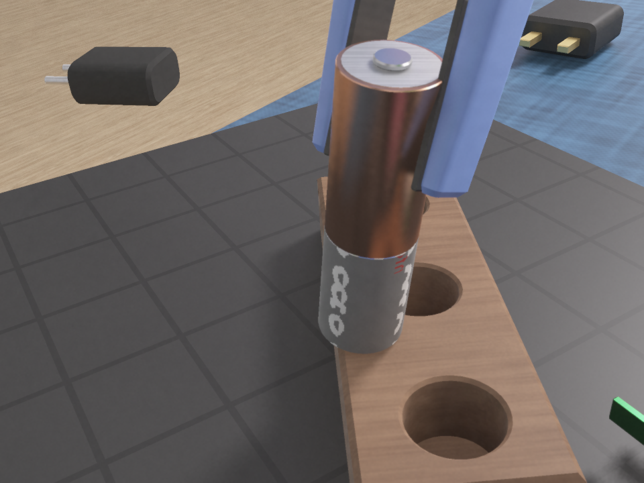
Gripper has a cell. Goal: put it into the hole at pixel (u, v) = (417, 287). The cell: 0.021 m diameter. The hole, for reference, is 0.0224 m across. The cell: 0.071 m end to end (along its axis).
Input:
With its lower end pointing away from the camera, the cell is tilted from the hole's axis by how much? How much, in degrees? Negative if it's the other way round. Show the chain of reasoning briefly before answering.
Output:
Lower end at (360, 322)
50 mm back along its center line: (380, 153)
If it were straight, that would be at (354, 138)
The difference has a component of 12.7 px nearer to the camera
At about 2.09 px/mm, that's 12.7 / 2.09 = 6.1 mm
Its upper end leans asin(6.1 / 50) = 7° that way, so its lower end points further from the camera
Final answer: 7
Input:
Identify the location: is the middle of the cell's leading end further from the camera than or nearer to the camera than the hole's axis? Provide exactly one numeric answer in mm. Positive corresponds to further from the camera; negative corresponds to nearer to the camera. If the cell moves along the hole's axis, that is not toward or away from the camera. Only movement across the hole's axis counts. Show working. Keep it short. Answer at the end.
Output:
Lower end at (360, 322), hole at (417, 287)
Gap along the axis ≈ 1.7 mm
Pushed straight in, it lands at (360, 327)
Its miss has a component of 40.1 px nearer to the camera
Scale that way ≈ 2.4 px/mm
Offset = 40.1 / 2.4 = 16.7 mm
Final answer: -16.7
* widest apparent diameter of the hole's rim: 84 px
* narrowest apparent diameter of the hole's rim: 50 px
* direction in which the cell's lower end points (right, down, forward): [-0.05, 0.76, 0.65]
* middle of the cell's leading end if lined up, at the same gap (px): (417, 282)
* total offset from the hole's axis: 22.2 mm
